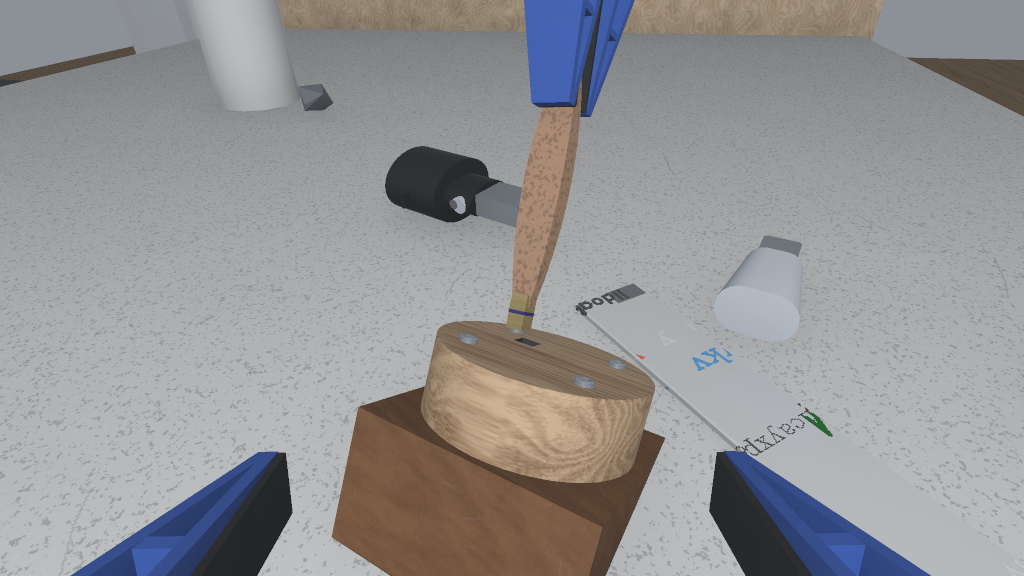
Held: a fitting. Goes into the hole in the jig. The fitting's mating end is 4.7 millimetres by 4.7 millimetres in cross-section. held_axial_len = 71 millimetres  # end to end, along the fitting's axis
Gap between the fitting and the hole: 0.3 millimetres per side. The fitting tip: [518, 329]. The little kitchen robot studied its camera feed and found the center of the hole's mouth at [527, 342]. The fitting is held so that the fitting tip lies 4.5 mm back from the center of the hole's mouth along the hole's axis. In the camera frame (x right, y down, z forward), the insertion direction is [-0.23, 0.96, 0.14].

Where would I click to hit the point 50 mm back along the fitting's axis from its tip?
[555, 139]
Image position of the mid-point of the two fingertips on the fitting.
[561, 110]
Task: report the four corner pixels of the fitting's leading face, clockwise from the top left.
[505, 326], [515, 327], [530, 331], [521, 330]
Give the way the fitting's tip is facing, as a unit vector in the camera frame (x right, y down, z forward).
[-0.19, 0.98, -0.01]
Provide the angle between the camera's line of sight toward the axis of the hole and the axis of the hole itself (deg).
77°
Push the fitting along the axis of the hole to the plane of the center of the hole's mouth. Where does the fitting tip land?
[514, 345]
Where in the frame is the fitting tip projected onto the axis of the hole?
[531, 326]
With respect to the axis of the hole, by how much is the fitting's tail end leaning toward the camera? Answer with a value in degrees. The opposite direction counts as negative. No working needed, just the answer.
-9
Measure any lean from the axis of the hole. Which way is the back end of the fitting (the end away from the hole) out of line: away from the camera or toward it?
Away from the camera
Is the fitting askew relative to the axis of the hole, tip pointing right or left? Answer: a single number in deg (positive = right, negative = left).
3
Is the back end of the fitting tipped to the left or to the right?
left
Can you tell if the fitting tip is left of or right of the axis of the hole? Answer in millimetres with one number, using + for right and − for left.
-3
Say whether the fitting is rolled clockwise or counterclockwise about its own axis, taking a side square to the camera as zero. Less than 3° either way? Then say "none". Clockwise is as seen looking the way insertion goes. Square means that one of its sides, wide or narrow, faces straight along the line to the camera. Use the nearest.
clockwise
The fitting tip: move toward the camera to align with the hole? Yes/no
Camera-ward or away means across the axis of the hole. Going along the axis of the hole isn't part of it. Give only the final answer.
no
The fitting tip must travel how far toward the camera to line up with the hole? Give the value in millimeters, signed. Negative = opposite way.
-8
